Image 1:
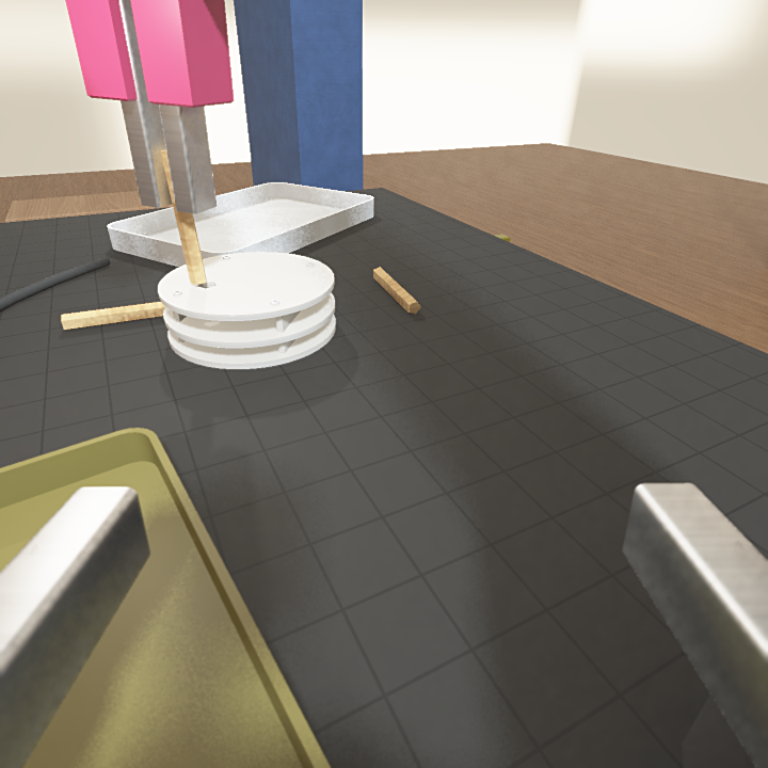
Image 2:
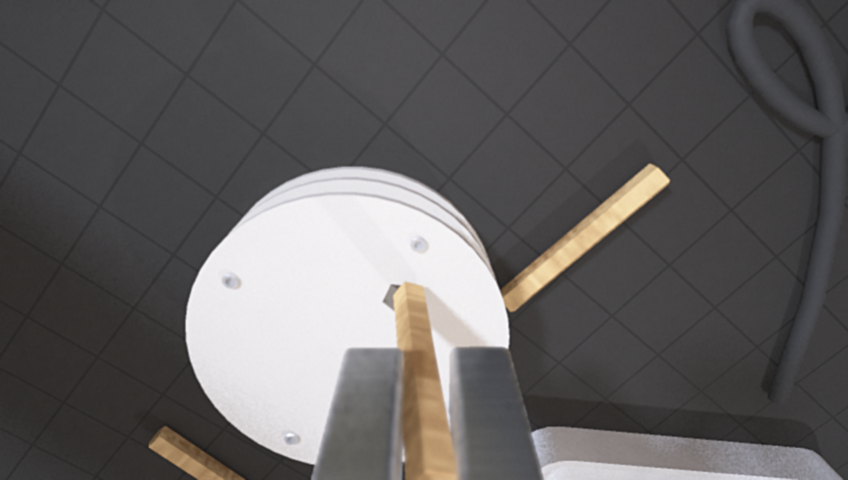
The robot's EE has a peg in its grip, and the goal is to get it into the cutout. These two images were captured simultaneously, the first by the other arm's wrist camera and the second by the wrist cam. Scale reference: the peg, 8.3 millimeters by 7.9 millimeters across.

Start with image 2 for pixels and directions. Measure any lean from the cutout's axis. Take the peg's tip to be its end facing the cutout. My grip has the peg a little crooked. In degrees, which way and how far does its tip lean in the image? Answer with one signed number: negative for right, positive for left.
3°
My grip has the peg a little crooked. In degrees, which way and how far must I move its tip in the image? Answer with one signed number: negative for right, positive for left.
-3°
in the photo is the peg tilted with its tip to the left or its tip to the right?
left
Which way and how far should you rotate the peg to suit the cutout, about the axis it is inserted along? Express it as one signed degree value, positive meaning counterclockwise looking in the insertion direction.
+11°
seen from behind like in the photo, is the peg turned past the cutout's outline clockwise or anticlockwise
clockwise
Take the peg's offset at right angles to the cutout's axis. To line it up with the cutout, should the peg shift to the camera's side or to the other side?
the other side
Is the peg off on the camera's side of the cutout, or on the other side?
the camera's side
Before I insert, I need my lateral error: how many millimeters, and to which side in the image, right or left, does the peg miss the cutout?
2.6 mm, right
